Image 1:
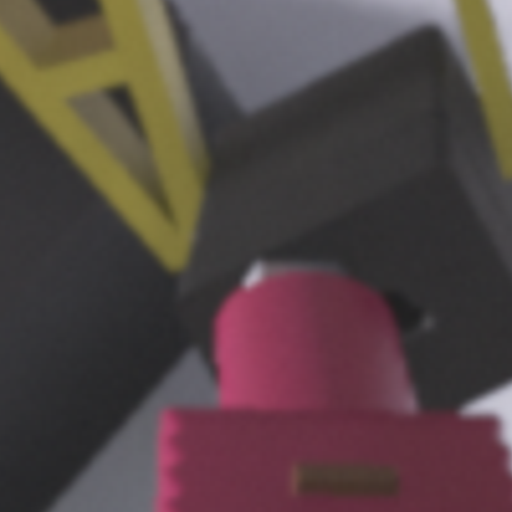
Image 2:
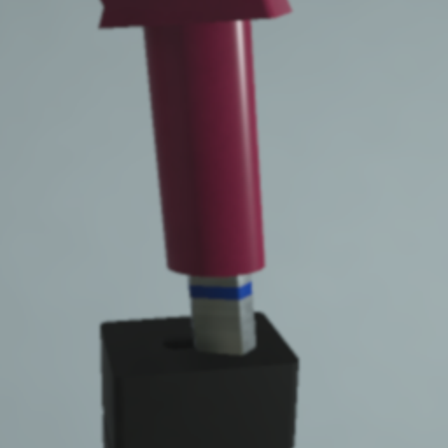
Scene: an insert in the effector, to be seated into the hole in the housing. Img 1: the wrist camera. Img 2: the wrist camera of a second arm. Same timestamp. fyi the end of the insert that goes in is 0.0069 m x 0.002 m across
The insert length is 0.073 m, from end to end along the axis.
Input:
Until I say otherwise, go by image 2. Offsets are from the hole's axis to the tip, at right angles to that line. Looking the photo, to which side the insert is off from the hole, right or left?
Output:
Right

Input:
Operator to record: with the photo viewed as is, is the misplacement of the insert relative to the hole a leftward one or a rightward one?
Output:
Rightward

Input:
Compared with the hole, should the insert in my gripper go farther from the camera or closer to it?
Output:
It should go farther from the camera.

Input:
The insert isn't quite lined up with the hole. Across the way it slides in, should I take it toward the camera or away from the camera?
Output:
away

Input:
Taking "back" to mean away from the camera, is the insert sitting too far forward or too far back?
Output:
too far forward

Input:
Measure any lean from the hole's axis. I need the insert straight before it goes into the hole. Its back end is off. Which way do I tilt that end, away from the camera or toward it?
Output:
Away from the camera.

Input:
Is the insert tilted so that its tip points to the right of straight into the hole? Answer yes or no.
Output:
yes

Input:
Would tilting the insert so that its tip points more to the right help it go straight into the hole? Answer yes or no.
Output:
no

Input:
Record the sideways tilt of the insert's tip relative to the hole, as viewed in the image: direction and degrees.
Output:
Right, 5°

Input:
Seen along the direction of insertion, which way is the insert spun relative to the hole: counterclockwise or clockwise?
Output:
It's spun clockwise.

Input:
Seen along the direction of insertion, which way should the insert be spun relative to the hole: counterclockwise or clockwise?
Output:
It should be spun counterclockwise.

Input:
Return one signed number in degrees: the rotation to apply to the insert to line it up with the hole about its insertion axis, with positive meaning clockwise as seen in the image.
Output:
-31
